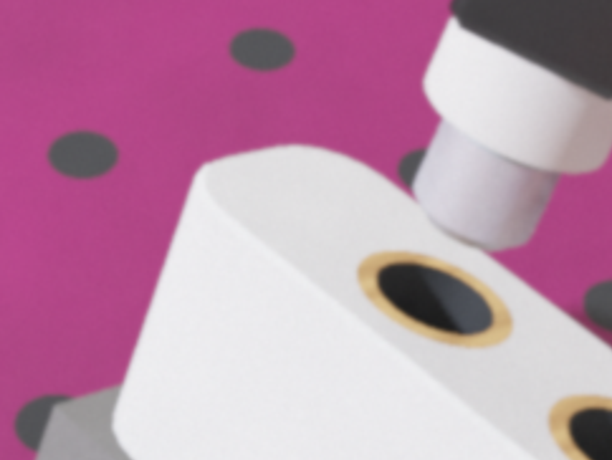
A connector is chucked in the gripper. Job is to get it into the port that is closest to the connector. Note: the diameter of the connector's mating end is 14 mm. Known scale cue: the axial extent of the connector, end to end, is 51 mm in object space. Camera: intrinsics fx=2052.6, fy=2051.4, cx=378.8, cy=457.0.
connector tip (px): (465, 224)
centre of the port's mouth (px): (435, 298)
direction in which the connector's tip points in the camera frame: [-0.36, 0.76, 0.54]
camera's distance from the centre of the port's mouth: 23.5 cm
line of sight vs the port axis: 62.2 deg
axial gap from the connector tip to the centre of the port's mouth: 11 mm
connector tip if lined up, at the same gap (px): (470, 216)
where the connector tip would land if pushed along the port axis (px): (429, 307)
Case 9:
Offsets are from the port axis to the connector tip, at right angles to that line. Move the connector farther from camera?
Yes
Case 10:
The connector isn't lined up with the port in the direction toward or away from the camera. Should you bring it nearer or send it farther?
Farther
